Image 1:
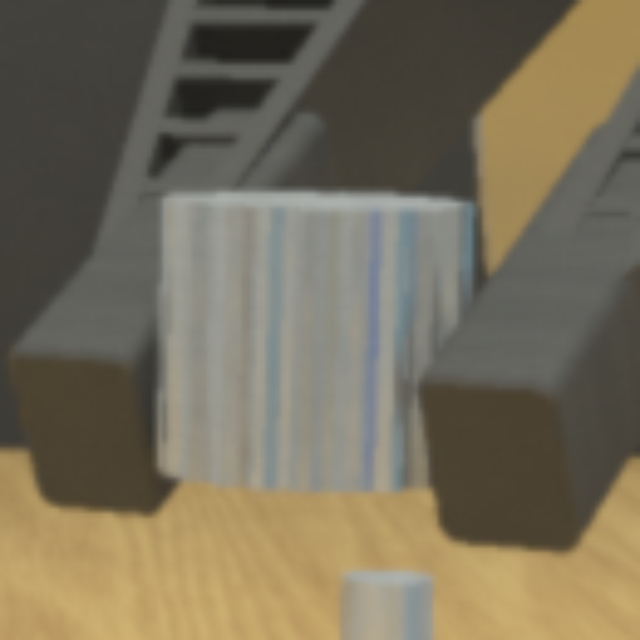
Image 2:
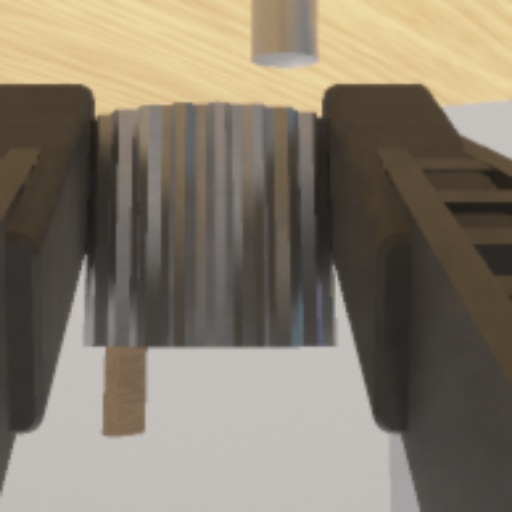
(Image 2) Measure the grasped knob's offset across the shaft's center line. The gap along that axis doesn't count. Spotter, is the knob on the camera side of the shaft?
Yes

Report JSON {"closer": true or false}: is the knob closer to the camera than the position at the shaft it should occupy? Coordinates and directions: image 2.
{"closer": true}

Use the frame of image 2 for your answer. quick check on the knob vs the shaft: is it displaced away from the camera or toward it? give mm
toward the camera, 2.7 mm

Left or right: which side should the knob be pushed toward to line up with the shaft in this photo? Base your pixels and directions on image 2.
right

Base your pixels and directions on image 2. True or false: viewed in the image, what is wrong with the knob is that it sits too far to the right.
False

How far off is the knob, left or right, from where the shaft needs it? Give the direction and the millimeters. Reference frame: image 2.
6.9 mm left
